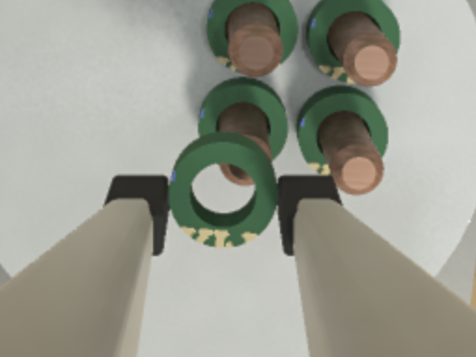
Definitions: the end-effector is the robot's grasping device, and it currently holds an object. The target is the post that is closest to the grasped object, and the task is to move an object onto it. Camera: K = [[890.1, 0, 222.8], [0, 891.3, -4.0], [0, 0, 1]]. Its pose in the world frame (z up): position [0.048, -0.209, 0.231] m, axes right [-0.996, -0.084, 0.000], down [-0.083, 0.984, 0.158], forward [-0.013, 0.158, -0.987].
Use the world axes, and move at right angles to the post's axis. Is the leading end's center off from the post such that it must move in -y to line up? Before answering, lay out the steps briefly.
Move right ≈ 4.1 mm, along [-0.99, -0.12, 0.00]
Move away from the camera ≈ -1.4 mm, along [-0.12, 0.99, 0.00]
y: 4.1 × -0.12 + -1.4 × 0.99 = -1.9 mm
Answer: yes
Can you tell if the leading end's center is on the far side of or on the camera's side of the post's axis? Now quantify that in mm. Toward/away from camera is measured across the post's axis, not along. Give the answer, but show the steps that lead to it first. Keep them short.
Leading end at [223, 182], post at [245, 163]
Gap along the axis ≈ 5.0 mm
Pushed straight on, it lands at [223, 172]
Its miss has a component of 7.4 px away from the camera
Scale that way ≈ 5.3 px/mm
Offset = 7.4 / 5.3 = 1.4 mm
Answer: far side, 1.4 mm
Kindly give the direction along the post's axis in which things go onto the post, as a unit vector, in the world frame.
[0.00, 0.00, -1.00]
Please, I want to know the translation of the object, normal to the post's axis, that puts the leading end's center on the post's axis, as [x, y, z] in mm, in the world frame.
[-3.9, -1.9, 0.0]
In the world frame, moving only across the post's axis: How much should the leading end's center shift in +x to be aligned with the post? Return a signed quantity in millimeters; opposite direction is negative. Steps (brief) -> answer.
Move right ≈ 4.1 mm, along [-0.99, -0.12, 0.00]
Move away from the camera ≈ -1.4 mm, along [-0.12, 0.99, 0.00]
x: 4.1 × -0.99 + -1.4 × -0.12 = -3.9 mm
Answer: -3.9
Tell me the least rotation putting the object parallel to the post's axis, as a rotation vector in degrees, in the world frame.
[-2, -1, 0]
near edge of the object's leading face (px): [221, 131]
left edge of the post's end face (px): [228, 164]
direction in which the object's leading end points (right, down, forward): [0.01, -0.12, 0.99]
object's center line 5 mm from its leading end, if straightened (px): [223, 192]
